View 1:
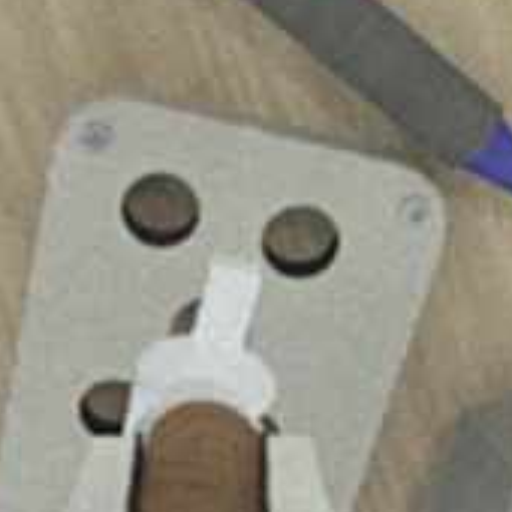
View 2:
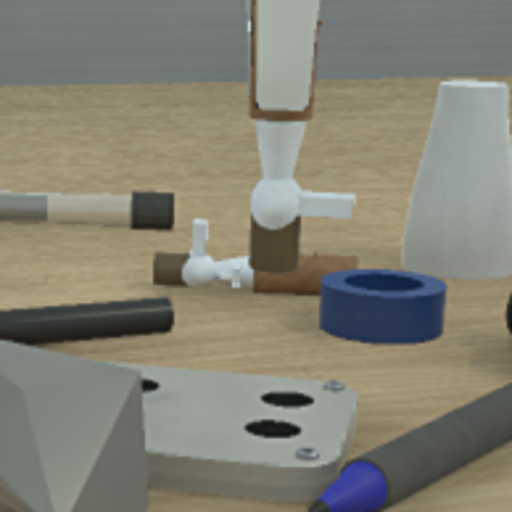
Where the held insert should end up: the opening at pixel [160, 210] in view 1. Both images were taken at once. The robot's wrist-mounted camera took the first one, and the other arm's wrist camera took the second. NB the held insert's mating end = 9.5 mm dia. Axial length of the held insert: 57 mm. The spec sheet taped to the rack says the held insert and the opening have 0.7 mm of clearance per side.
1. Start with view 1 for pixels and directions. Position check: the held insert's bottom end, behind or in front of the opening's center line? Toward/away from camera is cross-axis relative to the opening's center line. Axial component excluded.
Behind
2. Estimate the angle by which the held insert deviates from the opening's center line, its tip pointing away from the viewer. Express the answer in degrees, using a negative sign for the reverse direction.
0
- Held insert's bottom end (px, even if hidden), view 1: [209, 332]
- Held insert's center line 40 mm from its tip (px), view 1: [200, 508]
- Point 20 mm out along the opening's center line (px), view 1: [152, 266]
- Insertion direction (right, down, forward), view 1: [0.02, -0.52, 0.86]
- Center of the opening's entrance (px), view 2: [287, 399]
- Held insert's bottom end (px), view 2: [273, 267]
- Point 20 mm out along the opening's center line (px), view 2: [292, 303]
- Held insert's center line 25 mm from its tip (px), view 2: [279, 137]
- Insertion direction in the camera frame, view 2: [-0.01, 0.96, 0.29]
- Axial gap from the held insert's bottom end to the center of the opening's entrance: 29 mm
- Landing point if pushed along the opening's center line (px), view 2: [266, 409]
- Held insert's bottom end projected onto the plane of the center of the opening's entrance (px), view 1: [213, 244]
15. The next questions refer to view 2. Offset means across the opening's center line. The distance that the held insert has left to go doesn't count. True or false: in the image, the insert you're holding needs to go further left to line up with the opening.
False
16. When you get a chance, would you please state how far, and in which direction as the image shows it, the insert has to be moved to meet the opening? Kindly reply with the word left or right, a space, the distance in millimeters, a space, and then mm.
right 4 mm
